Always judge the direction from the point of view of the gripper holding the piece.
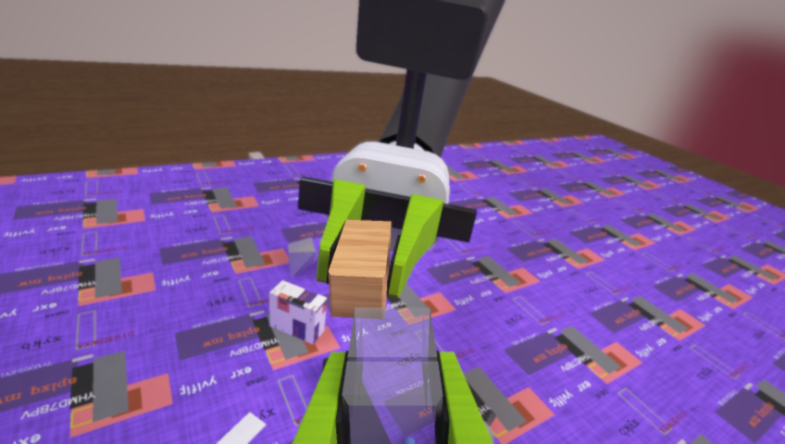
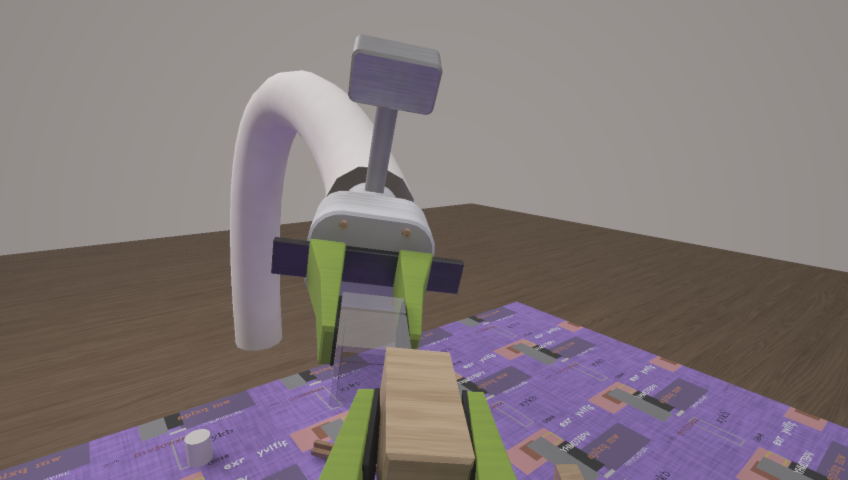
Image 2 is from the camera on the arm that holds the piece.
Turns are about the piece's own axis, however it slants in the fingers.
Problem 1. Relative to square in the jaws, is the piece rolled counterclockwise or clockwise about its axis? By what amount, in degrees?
7° clockwise
